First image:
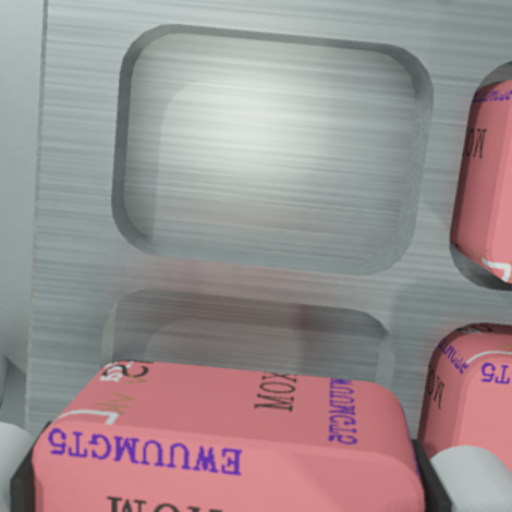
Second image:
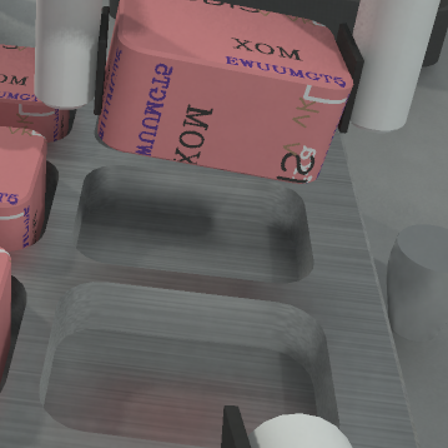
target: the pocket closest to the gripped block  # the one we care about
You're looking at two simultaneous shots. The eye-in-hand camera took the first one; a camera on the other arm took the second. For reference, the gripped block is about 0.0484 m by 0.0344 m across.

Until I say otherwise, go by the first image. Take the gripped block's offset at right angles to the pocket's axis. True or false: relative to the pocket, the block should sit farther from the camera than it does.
False
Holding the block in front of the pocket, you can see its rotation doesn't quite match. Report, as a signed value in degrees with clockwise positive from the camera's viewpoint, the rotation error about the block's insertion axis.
-3.3 degrees
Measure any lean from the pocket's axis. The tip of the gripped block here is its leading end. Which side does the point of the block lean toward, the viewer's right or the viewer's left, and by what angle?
The viewer's right, 7.1°
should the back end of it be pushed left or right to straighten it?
right
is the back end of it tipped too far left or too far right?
left
